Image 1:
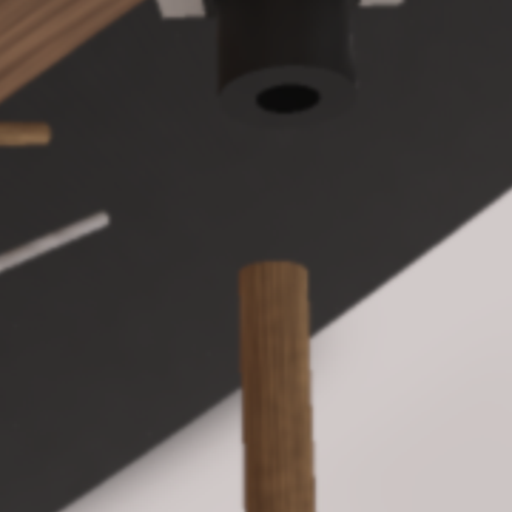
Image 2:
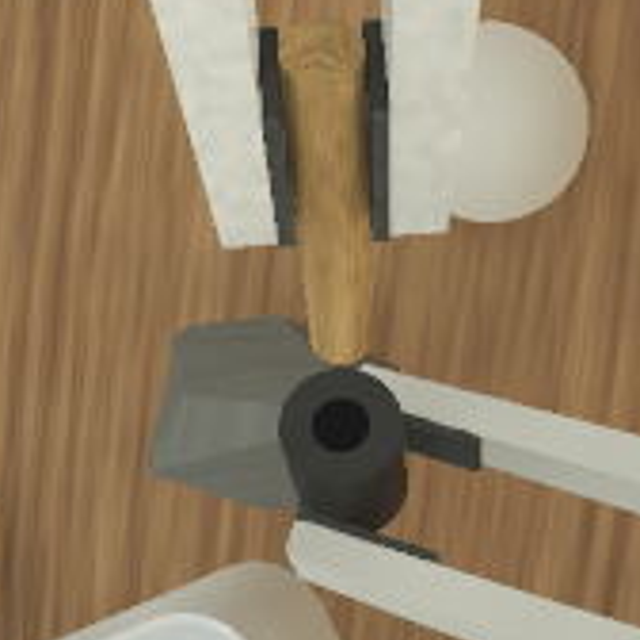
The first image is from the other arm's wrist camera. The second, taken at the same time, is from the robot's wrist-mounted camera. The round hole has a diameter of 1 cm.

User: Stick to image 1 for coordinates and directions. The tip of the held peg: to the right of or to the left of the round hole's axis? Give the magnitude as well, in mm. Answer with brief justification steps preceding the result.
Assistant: Tip at (272, 272), round hole at (288, 99)
Gap along the axis ≈ 27.6 mm
Pushed straight in, it lands at (264, 98)
Its miss has a component of 23.7 px to the left
Scale that way ≈ 6.57 px/mm
Offset = 23.7 / 6.57 = 3.6 mm
Answer: Left, 3.6 mm

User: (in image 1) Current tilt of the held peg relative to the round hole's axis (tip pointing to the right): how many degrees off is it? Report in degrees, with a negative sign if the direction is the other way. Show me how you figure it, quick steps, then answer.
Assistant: Tip at (272, 272)
30 mm back along its center line: (279, 483)
If it were straight, that would be at (283, 484)
The difference has a component of 4.0 px to the left
At about 7.51 px/mm, that's 4.0 / 7.51 = 0.5 mm
Its back end leans asin(0.5 / 30) = 1° that way, so its tip points to the right
Answer: 1
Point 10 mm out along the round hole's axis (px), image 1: (291, 159)
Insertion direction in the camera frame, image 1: [-0.05, -0.91, 0.42]
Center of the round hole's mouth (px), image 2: (340, 425)
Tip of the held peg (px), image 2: (341, 336)
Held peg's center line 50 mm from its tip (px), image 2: (328, 150)
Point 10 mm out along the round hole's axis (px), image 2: (336, 401)
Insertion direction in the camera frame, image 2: [0.07, 0.40, 0.91]
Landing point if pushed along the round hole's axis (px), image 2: (352, 408)
